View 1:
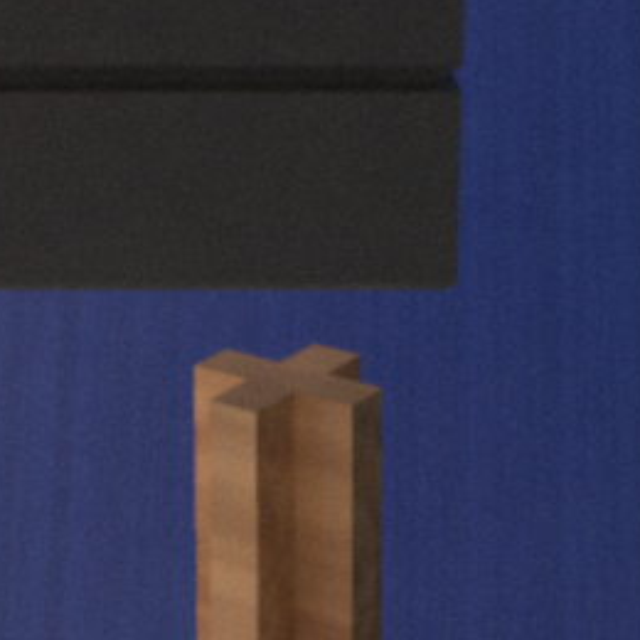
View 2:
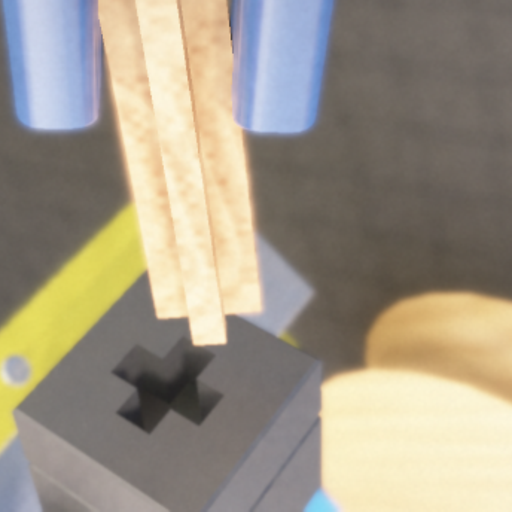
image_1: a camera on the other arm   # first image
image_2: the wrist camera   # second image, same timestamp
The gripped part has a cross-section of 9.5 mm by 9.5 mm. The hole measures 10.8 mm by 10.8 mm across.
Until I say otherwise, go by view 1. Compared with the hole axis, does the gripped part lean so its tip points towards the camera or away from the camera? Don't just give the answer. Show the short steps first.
Tip at (286, 376)
10 mm back along its center line: (287, 564)
If it were straight, that would be at (285, 560)
The difference has a component of 4.8 px towards the camera
At about 9.96 px/mm, that's 4.8 / 9.96 = 0.5 mm
Its tail end leans asin(0.5 / 10) = 3° that way, so its tip points away from the camera
Answer: Away
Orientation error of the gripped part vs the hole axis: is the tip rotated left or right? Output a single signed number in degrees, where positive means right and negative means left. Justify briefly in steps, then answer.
Tip at (286, 376)
10 mm back along its center line: (287, 564)
If it were straight, that would be at (285, 560)
The difference has a component of 2.3 px right
At about 19.57 px/mm, that's 2.3 / 19.57 = 0.1 mm
Its tail end leans asin(0.1 / 10) = 1° that way, so its tip points left
Answer: -1
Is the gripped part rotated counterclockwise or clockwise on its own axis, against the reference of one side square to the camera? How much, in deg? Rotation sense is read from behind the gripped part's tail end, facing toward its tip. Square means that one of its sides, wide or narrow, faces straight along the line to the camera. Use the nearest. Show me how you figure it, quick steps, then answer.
Across its tip, its midline runs from (210, 357) to (367, 397)
Square to the camera, that would run from (192, 376) to (380, 377)
So it's rolled about 34° counterclockwise
Answer: Counterclockwise, 34°
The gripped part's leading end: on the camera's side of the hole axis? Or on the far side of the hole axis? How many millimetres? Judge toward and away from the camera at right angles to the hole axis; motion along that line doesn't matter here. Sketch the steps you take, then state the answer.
View 1: tip at (286, 376), hole at (201, 209)
View 2: tip at (209, 302), hole at (166, 383)
Let g be the gap along the axis, d the offset away from view 1's camera, and s the offset to the right in view 1
s ≈ 4.2 mm
In view 1 it looks 8.3 mm out along the axis: 0.95 g - 0.32 d + 0.01 s = 8.3
In view 2 it looks 5.0 mm across the axis (right is positive): 0.73 d + 0.68 s = 5.0
Solving: g = 9.7 mm, d = 2.9 mm
Answer: Far side, 2.9 mm
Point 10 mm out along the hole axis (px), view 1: (201, 405)
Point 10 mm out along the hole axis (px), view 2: (156, 318)
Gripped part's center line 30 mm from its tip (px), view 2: (169, 41)
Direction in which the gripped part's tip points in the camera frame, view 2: [0.14, 0.78, 0.61]
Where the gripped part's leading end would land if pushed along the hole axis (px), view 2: (216, 366)
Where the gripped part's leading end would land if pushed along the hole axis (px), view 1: (288, 191)
